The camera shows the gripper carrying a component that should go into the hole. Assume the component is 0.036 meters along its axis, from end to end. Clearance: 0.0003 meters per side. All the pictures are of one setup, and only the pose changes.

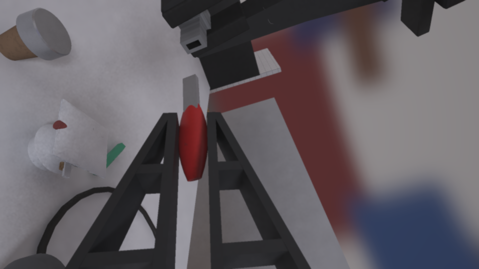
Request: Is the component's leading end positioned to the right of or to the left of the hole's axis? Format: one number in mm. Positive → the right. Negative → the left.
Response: -1.1
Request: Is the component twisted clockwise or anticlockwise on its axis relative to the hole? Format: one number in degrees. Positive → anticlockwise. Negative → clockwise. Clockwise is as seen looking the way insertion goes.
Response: -1
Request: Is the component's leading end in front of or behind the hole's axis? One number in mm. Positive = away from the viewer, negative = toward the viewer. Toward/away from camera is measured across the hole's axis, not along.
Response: -1.9
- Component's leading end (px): [190, 78]
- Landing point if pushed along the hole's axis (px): [190, 40]

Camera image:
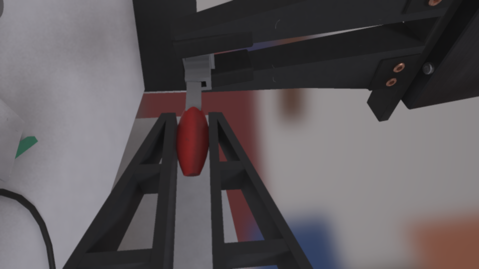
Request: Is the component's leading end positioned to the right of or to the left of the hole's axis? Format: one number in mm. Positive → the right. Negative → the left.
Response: -1.4
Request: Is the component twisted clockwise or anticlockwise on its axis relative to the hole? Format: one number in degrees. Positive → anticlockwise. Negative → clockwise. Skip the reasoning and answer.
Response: -6
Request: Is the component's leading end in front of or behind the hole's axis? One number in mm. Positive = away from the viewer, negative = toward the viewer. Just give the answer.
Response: -1.2
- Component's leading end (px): [194, 84]
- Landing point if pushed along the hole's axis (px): [194, 81]

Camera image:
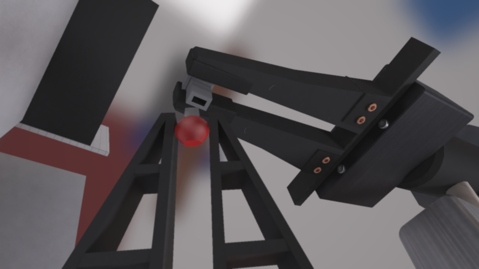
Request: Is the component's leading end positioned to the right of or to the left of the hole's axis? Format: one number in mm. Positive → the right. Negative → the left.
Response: -2.6
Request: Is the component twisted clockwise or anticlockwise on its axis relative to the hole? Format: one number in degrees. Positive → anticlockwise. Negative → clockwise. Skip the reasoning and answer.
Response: +27
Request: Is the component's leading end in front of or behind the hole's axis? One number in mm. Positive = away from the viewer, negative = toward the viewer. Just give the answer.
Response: -0.5
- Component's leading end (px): [192, 110]
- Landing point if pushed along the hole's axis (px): [192, 100]
